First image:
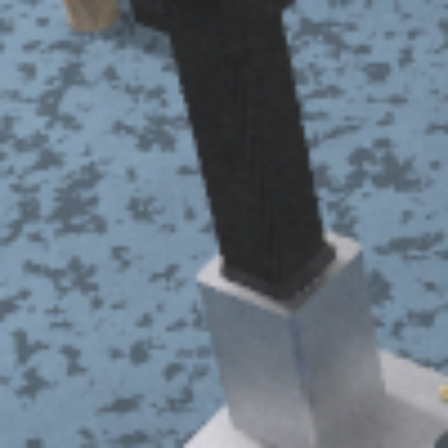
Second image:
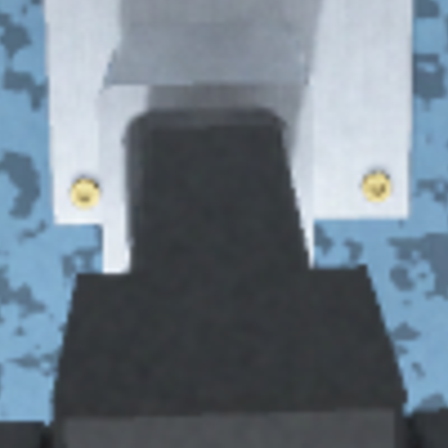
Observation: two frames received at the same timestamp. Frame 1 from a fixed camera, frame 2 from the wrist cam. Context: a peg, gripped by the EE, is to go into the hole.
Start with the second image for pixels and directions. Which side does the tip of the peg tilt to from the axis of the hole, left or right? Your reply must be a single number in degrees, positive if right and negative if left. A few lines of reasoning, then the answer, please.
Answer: Tip at x=214, y=192
50 mm back along its center line: x=221, y=331
If it were straight, that would be at x=215, y=331
The difference has a component of 6.1 px right
At about 10.08 px/mm, that's 6.1 / 10.08 = 0.6 mm
Its tail end leans asin(0.6 / 50) = 1° that way, so its tip points left
Answer: -1

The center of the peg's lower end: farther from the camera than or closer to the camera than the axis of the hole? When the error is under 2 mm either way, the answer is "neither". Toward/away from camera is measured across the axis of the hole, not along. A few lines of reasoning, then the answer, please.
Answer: The second image: tip at x=214, y=192, hole at x=206, y=188
The first image: tip at x=275, y=254, hole at x=279, y=261
Let g be the gap along the axis, d the offset away from the second image's camera, and s the offset to the right in the second image
s ≈ 1.0 mm
In the second image it looks 0.6 mm out along the axis: 0.27 g + 0.96 d - 0.01 s = 0.6
In the first image it looks 1.7 mm out along the axis: 0.77 g + 0.47 d - 0.44 s = 1.7
Solving: g = 2.9 mm, d = -0.2 mm
Answer: neither

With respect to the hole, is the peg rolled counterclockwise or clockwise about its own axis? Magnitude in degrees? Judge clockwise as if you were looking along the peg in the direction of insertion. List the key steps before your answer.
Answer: Across its tip, its midline runs from x=151, y=194 to x=277, y=190
Matched to the hole, that would run from x=151, y=194 to x=277, y=190
So it's rolled about 0°
Answer: 0°
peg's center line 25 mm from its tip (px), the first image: x=256, y=168
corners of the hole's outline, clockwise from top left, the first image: x=215, y=273, x=271, y=221, x=342, y=249, x=287, y=302
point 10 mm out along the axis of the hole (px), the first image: x=272, y=227
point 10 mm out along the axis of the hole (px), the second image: x=206, y=209
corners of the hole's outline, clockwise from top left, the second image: x=125, y=113, x=284, y=110, x=285, y=260, x=131, y=264
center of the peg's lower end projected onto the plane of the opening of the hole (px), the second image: x=214, y=186
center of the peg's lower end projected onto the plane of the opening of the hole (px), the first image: x=277, y=264

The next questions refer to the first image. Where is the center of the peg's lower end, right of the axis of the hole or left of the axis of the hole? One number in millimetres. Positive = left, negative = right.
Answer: 0.6
